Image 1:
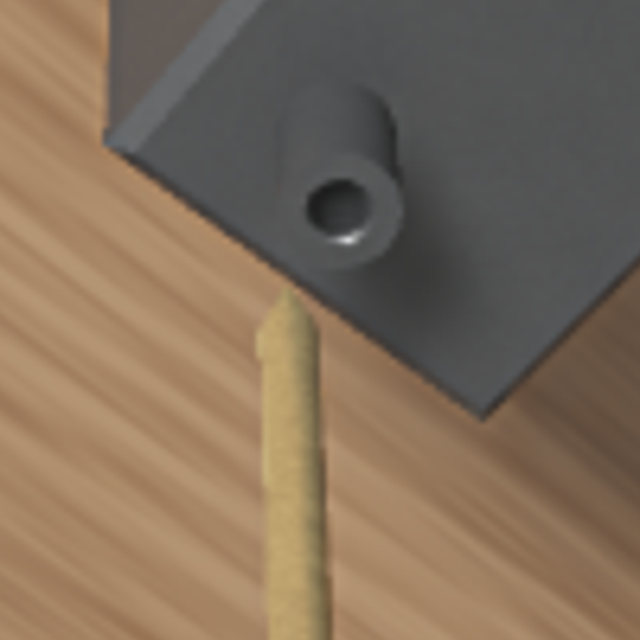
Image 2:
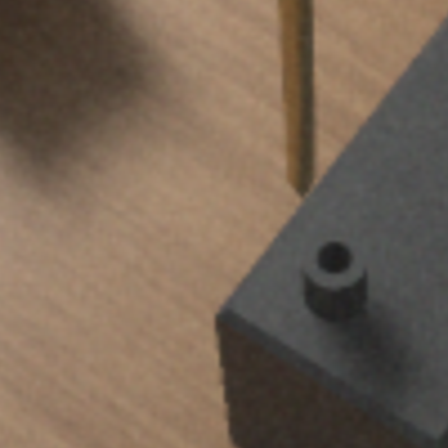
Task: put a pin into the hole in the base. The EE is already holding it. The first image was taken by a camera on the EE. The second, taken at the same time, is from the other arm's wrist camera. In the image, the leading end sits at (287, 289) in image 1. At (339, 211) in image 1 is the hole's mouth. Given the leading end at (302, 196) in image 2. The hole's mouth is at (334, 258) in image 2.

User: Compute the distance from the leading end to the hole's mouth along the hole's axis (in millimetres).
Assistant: 12.1
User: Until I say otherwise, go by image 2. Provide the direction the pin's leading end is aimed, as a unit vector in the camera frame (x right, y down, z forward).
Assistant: [-0.02, 0.36, 0.93]
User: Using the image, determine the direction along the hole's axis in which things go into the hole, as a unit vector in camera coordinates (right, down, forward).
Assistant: [-0.02, 0.36, 0.93]
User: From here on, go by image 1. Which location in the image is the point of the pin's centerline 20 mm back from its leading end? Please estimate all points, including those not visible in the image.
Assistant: (295, 491)
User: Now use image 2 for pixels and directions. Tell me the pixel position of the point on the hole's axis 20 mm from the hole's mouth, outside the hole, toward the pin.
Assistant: (334, 174)
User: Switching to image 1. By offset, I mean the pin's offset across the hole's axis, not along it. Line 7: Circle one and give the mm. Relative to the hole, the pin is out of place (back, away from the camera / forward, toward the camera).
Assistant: Forward, toward the camera, 2.0 mm
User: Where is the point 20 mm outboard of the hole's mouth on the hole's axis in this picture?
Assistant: (351, 395)
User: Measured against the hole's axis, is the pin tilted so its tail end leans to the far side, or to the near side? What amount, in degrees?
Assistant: 0 degrees
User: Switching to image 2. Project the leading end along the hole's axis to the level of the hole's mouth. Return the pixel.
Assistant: (304, 246)
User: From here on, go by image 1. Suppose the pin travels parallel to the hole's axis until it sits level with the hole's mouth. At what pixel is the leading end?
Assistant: (283, 183)
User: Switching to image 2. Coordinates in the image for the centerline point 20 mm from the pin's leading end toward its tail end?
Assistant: (299, 104)
